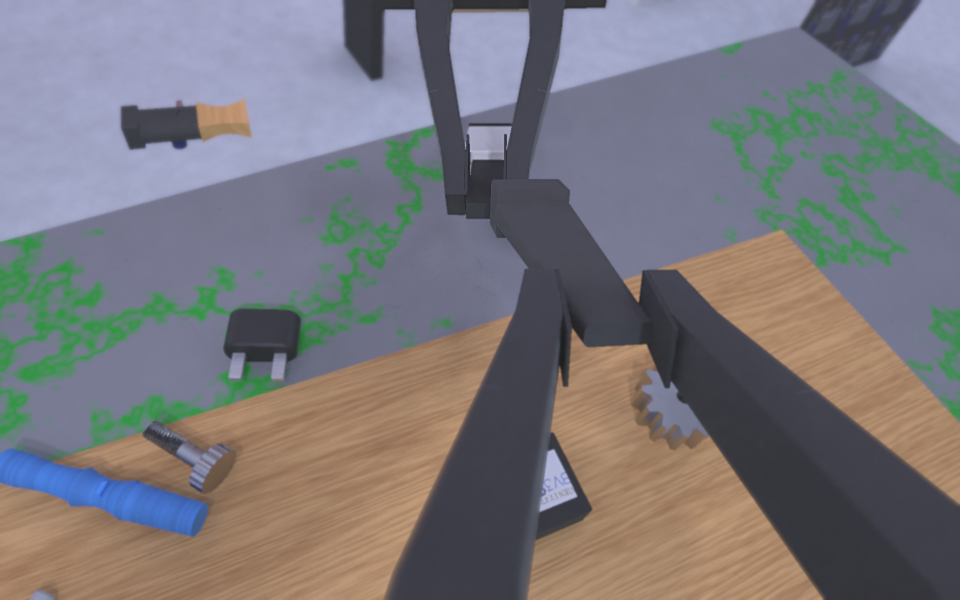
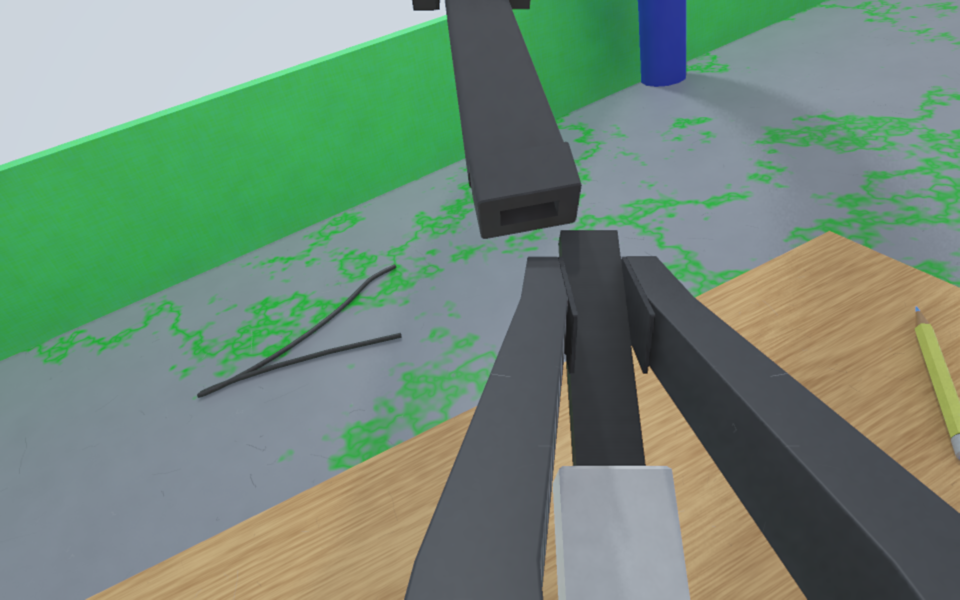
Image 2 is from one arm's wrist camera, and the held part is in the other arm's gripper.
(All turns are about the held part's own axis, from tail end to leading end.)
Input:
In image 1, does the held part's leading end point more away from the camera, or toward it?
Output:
Away

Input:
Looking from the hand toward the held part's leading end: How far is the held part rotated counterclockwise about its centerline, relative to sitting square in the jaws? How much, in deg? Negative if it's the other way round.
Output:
-2

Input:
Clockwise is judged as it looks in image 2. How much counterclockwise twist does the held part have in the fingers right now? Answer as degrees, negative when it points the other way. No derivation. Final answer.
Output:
2
